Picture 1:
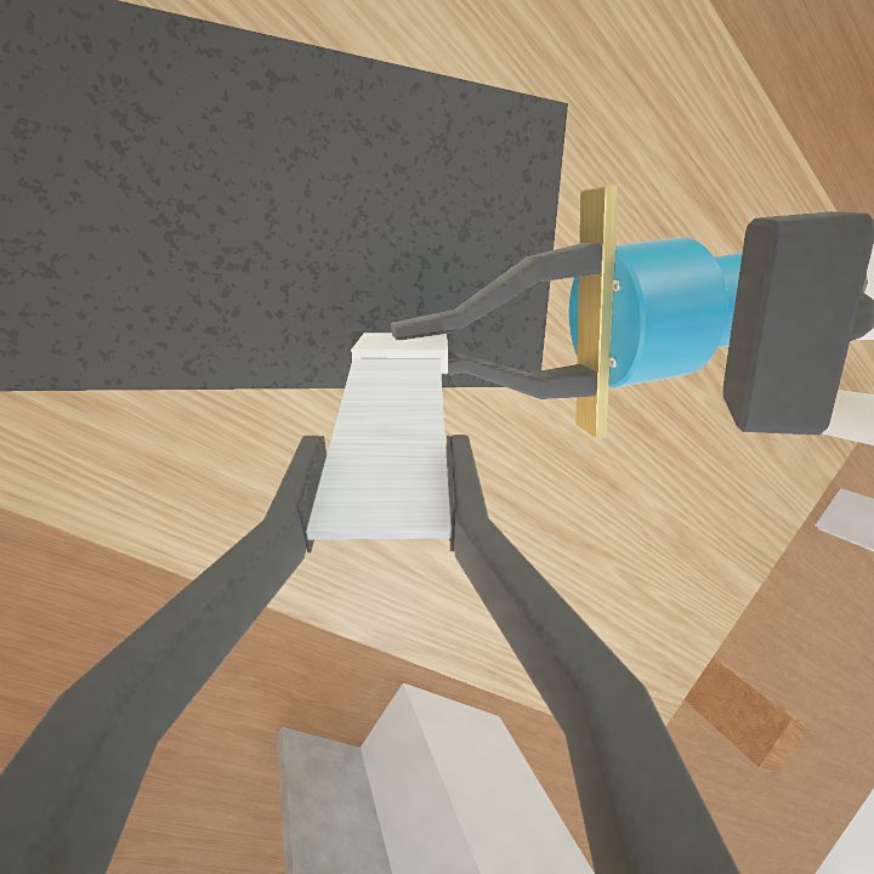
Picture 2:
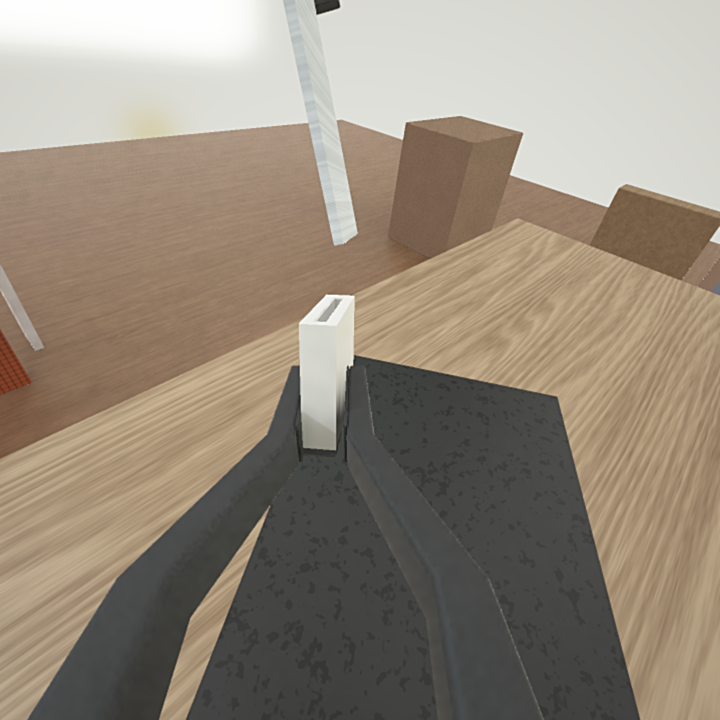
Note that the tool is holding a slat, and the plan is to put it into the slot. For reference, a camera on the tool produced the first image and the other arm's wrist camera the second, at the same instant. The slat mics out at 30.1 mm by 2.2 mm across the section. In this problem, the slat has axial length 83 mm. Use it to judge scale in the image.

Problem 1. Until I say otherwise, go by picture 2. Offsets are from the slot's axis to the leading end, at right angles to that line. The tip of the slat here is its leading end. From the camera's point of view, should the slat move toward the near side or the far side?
Toward the far side.
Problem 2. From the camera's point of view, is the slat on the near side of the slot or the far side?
The near side.
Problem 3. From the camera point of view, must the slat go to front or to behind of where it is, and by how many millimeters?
To behind, 1 mm
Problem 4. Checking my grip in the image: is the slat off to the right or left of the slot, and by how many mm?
Right, 4 mm
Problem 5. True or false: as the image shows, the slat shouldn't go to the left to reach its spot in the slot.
False
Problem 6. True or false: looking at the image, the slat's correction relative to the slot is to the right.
False
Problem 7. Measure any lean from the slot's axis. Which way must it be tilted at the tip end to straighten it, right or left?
left
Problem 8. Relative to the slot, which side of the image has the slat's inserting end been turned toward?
Right
